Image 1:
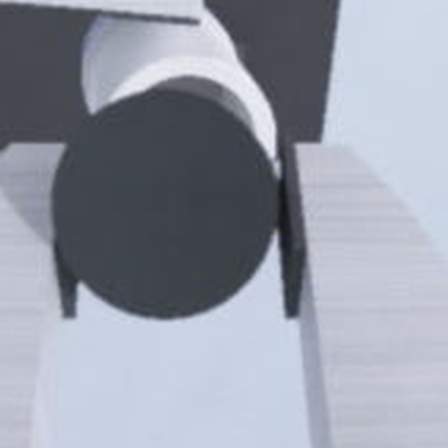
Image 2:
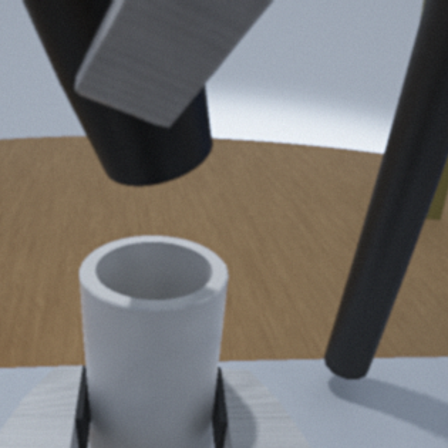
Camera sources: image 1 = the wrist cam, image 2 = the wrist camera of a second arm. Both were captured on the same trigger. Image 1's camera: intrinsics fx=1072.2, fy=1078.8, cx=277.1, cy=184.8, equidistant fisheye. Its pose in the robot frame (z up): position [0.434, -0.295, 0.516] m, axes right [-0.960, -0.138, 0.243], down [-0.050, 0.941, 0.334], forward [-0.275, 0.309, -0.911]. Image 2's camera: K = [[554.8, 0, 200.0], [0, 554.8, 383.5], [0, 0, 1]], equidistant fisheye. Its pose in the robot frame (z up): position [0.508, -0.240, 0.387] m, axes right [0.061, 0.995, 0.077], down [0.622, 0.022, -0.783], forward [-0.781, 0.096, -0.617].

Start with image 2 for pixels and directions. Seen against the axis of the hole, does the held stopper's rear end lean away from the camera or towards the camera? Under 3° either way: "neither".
Towards
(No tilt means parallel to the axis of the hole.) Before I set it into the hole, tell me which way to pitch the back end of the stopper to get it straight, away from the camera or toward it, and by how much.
Away from the camera by 16°
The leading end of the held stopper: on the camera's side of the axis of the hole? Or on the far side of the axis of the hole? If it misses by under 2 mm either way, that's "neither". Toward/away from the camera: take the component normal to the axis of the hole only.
neither
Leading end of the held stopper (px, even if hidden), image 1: (205,193)
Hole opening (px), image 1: (186,145)
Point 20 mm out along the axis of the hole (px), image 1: (199,179)
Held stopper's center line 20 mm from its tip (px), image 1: (189,198)
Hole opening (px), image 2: (154,268)
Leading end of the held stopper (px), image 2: (157,151)
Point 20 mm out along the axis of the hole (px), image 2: (156,184)
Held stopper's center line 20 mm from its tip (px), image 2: (130,65)
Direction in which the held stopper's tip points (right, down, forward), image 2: [0.19, 0.52, 0.83]
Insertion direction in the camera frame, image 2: [-0.07, 0.75, 0.66]
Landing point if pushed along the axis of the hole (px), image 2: (153,268)
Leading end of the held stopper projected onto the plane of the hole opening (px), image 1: (186,145)
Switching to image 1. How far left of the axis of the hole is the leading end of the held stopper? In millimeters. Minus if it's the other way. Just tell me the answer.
0.0
